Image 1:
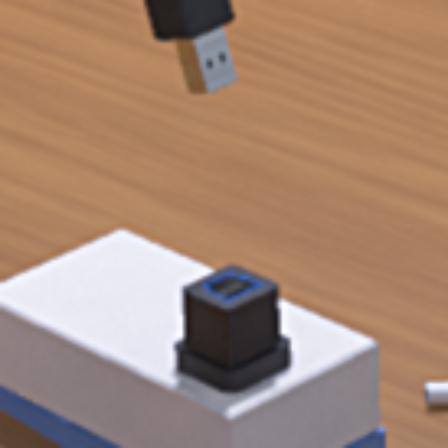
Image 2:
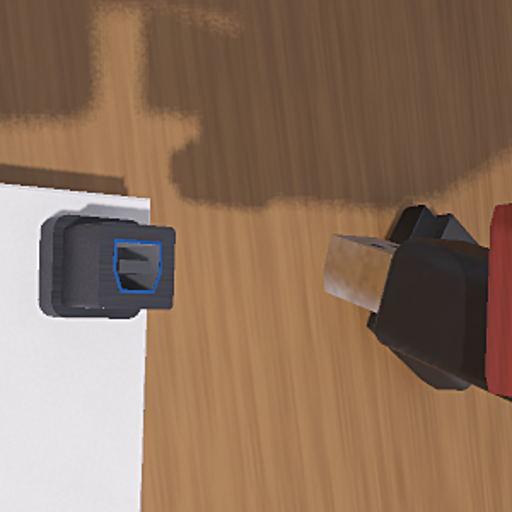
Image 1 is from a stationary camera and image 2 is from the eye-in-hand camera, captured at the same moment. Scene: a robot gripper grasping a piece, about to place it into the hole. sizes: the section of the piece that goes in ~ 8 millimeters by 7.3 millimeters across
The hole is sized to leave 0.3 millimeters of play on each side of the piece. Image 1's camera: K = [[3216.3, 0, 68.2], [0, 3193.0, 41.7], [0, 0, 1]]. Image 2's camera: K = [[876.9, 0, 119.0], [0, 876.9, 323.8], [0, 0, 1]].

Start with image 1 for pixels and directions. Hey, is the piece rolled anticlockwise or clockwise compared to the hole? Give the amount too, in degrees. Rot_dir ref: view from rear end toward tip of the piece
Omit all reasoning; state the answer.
1 degree anticlockwise
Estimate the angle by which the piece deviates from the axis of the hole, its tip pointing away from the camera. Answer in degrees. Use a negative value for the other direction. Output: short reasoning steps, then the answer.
Tip at (211, 88)
10 mm back along its center line: (198, 40)
If it were straight, that would be at (208, 41)
The difference has a component of 3.7 px further from the camera
At about 2.0 px/mm, that's 3.7 / 2.0 = 1.8 mm
Its rear end leans asin(1.8 / 10) = 10° that way, so its tip points nearer to the camera
Answer: -10
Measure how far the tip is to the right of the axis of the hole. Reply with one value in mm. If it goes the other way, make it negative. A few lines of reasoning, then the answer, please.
Tip at (211, 88), hole at (230, 286)
Gap along the axis ≈ 44.7 mm
Pushed straight in, it lands at (219, 290)
Its miss has a component of 10.4 px to the left
Scale that way ≈ 4.98 px/mm
Offset = 10.4 / 4.98 = 2.1 mm
Answer: -2.1
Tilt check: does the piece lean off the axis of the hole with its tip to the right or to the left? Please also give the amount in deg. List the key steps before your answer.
Tip at (211, 88)
10 mm back along its center line: (198, 40)
If it were straight, that would be at (208, 41)
The difference has a component of 10.9 px to the left
At about 5.15 px/mm, that's 10.9 / 5.15 = 2.1 mm
Its rear end leans asin(2.1 / 10) = 12° that way, so its tip points to the right
Answer: 12 degrees right
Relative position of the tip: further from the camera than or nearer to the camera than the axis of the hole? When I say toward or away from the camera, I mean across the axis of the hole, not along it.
Nearer
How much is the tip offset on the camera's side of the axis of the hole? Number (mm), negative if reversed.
1.7
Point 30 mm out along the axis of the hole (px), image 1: (224, 152)
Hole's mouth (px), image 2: (137, 266)
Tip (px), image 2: (346, 263)
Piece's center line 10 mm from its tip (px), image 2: (407, 286)
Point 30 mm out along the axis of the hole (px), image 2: (253, 263)
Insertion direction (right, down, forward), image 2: [-0.52, -0.04, 0.85]
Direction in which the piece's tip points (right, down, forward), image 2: [-0.51, -0.32, 0.80]
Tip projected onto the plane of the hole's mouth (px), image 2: (151, 268)
